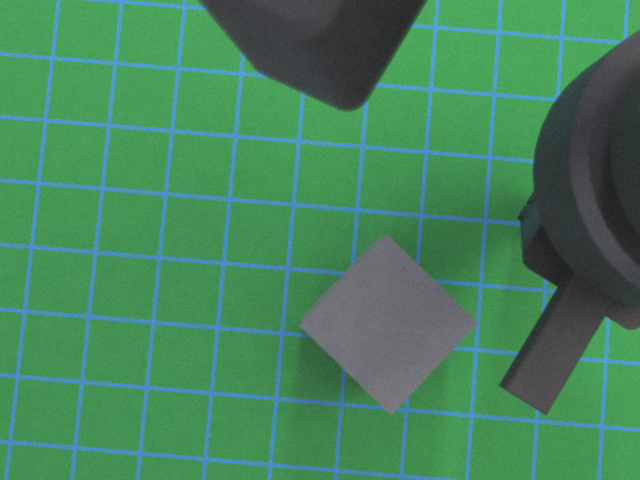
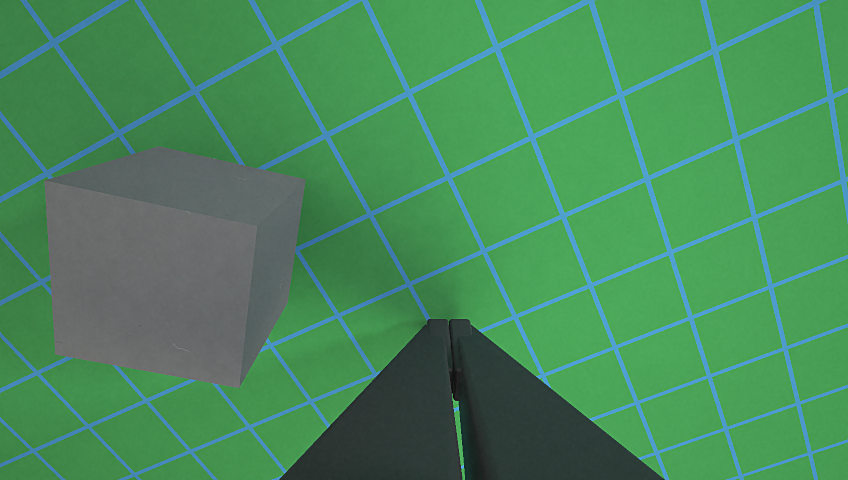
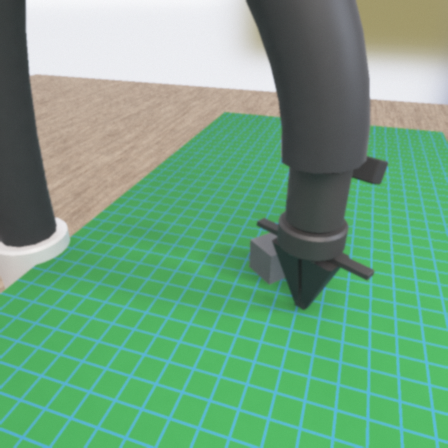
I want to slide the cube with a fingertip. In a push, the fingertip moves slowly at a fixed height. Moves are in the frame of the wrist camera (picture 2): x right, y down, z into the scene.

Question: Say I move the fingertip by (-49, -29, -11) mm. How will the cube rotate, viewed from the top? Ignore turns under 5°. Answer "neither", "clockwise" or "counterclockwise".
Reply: counterclockwise

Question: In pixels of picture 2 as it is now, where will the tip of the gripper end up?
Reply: (265, 231)

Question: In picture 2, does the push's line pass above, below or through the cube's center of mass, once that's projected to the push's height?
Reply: Above it

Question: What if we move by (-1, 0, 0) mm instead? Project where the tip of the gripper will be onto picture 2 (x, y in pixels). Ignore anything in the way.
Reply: (445, 332)
